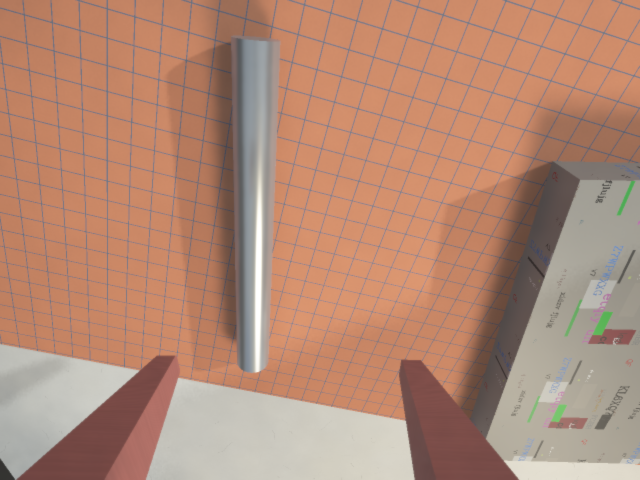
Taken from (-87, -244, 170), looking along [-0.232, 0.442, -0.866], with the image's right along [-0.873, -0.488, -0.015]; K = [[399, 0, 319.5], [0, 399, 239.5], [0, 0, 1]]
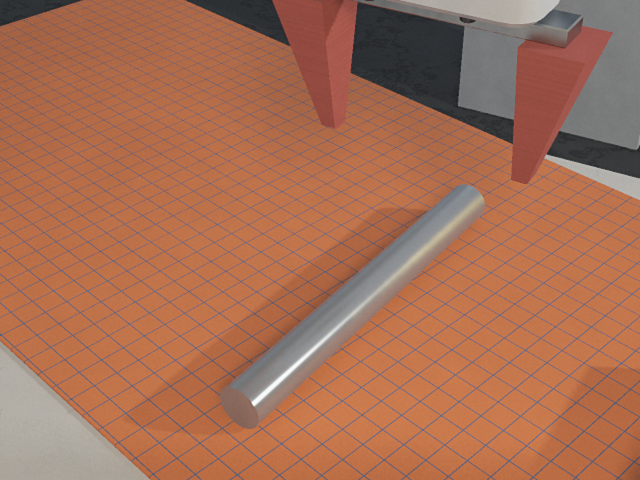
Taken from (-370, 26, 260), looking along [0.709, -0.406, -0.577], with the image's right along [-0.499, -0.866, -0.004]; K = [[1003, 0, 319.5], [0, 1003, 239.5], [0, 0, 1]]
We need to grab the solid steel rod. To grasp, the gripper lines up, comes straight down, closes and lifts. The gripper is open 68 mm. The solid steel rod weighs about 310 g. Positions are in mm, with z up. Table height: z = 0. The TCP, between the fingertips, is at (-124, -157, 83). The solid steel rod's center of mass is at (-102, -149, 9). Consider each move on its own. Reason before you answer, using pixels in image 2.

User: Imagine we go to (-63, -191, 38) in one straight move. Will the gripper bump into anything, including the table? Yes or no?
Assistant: Path of the gripper's tip: (424, 150) to (402, 159)
Height above the table: 83 mm to 38 mm
Nothing is in the way.
Answer: No

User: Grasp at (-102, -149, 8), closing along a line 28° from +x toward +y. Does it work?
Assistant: Open fingertips: (298, 267) and (443, 322)
Their height above the table: 8 mm
Way in: clear.
The fingers overlap it by 10 mm from their tips.
Width at the pads: 17 mm
Once gripped, the pads press on it head-on.
Weight: about 310 g
Center of mass: (368, 291), 0 mm horizontally from the middle of where it's gripped
The pads can hold that.
Answer: Yes.

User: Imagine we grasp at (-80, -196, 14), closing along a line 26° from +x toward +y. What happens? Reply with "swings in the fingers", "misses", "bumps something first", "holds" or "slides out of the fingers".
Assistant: Open fingertips: (365, 198) and (502, 247)
Their height above the table: 14 mm
Way in: clear.
The fingers overlap it by 4 mm from their tips.
They meet a corner or a slope.
That's too steep for friction to hold.
Answer: slides out of the fingers

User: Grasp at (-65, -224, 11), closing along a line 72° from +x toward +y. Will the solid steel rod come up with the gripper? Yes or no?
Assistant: Open fingertips: (391, 203) and (532, 185)
Their height above the table: 11 mm
Way in: clear.
The fingers overlap it by 7 mm from their tips.
They only catch its edge, so the first finger pushes it aside.
Answer: No

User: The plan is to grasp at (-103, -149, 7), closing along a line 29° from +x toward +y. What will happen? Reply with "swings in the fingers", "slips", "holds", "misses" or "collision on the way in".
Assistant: Open fingertips: (297, 268) and (444, 322)
Their height above the table: 7 mm
Way in: clear.
The fingers overlap it by 10 mm from their tips.
Width at the pads: 17 mm
Once gripped, the pads press on it about 5° from head-on.
Weight: about 310 g
Center of mass: (368, 291), 0 mm horizontally from the middle of where it's gripped
The pads can hold that.
Answer: holds
